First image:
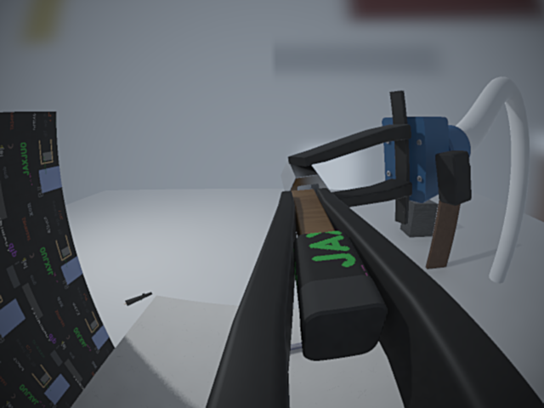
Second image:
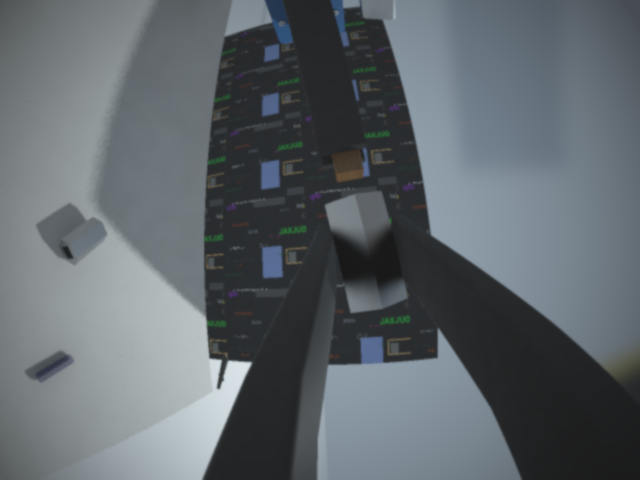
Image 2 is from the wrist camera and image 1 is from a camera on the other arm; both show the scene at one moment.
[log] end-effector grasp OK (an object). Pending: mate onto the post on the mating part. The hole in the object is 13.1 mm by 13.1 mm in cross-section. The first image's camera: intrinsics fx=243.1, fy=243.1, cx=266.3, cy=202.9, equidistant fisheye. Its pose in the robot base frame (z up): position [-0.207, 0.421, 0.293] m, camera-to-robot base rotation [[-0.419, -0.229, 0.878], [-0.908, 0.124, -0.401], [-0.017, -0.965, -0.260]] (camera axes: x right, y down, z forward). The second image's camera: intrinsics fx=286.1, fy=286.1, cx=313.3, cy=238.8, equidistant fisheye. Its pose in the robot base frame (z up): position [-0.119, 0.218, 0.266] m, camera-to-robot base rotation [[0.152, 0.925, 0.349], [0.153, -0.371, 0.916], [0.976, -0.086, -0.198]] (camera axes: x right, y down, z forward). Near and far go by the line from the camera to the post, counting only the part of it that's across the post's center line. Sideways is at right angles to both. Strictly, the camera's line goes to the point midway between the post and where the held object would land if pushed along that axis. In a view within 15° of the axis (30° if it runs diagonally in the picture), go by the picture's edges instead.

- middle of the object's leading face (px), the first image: (309, 195)
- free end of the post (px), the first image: (303, 200)
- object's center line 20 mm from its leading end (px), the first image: (303, 183)
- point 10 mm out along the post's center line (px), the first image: (301, 195)
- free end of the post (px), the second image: (350, 175)
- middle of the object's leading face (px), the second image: (352, 200)
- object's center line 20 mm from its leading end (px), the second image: (363, 245)
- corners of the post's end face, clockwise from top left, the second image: (335, 174), (364, 169), (363, 177), (337, 182)
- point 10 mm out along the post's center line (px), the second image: (354, 196)
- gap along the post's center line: 13 mm
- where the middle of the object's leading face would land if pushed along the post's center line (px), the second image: (346, 173)
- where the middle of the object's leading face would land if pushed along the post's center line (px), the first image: (312, 202)
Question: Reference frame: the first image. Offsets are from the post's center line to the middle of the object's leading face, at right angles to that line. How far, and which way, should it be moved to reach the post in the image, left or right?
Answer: 4 mm left
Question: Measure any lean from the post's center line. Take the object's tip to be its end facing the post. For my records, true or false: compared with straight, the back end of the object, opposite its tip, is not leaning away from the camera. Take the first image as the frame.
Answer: True
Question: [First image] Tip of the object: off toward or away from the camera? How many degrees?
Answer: Away, 4°
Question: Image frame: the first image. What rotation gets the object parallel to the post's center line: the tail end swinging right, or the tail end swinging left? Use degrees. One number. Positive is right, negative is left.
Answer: +1
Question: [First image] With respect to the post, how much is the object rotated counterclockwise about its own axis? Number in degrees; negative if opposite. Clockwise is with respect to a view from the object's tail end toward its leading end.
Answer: -3
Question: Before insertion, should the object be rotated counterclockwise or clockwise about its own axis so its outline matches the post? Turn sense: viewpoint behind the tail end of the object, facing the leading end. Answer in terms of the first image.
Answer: counterclockwise
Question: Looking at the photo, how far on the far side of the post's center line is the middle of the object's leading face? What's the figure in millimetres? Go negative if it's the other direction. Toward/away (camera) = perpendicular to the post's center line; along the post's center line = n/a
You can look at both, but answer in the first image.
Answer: +3
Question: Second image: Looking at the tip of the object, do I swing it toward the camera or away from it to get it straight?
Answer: Away
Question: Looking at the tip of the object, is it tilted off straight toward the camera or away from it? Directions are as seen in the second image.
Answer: Toward
